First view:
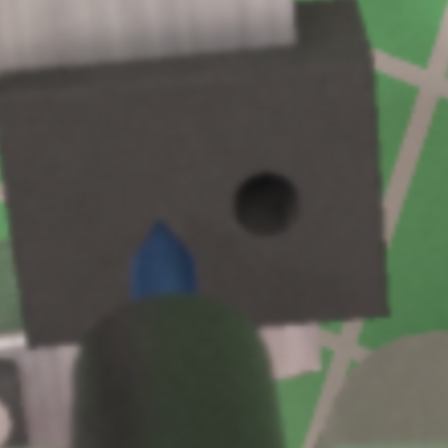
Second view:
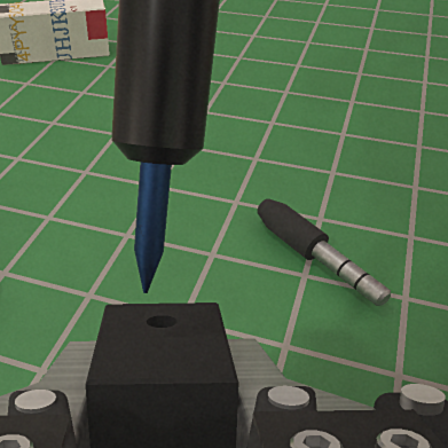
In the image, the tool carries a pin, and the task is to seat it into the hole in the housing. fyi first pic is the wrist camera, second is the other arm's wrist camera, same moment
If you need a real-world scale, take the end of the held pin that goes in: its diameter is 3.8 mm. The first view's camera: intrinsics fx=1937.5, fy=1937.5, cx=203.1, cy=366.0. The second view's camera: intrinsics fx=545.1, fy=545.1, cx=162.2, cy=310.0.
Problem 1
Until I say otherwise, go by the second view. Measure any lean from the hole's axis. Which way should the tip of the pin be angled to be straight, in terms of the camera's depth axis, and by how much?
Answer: Away from the camera, 2°
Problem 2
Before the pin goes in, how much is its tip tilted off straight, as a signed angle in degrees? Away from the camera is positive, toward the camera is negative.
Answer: -2°
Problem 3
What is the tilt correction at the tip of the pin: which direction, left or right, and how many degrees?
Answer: Right, 6°
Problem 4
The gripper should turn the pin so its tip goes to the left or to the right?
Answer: So the tip goes to the right.
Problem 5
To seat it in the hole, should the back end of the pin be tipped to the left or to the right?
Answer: left
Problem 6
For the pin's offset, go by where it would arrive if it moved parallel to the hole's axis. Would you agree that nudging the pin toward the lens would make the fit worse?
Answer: Yes
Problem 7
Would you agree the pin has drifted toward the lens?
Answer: Yes
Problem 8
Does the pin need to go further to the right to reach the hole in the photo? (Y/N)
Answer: Y
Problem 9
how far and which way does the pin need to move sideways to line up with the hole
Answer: 2.2 mm right
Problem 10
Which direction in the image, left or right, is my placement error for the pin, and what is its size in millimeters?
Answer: Left, 2.2 mm
